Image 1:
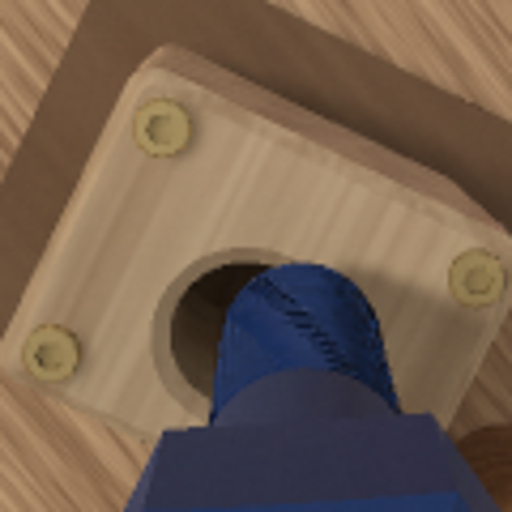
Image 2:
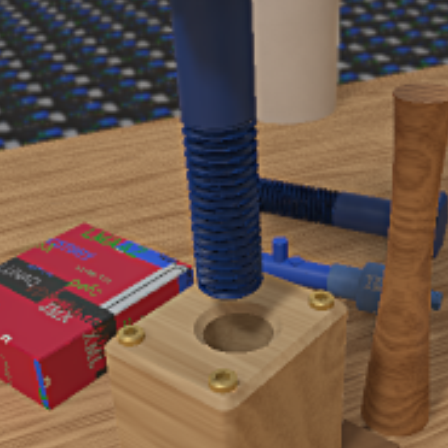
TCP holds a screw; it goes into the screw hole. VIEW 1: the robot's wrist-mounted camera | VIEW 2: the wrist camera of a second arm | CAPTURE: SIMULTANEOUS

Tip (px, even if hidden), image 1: (301, 334)
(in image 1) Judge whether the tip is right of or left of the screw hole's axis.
Right
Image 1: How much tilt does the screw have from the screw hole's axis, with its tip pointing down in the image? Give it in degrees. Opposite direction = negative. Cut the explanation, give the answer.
0
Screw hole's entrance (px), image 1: (246, 340)
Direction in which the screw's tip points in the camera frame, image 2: [0.06, 0.83, 0.56]
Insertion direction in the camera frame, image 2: [0.04, 0.85, 0.52]
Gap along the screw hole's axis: 8.6 mm
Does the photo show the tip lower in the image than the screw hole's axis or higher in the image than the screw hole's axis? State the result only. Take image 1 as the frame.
Higher
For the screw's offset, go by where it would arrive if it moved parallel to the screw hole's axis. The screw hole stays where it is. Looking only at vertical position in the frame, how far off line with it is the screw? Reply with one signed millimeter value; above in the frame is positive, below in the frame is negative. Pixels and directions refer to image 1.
+2.7 mm
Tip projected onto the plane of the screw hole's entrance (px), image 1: (297, 315)
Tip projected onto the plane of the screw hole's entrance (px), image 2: (231, 312)
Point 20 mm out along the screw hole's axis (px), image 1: (249, 392)
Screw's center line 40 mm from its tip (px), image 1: (306, 459)
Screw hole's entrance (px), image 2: (237, 326)
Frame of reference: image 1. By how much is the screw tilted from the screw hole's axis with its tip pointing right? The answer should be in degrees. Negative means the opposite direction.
3
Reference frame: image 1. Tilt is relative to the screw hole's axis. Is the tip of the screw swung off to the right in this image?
Yes.
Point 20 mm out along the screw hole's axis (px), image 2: (234, 252)
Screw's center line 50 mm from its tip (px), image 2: (215, 75)
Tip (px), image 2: (230, 281)
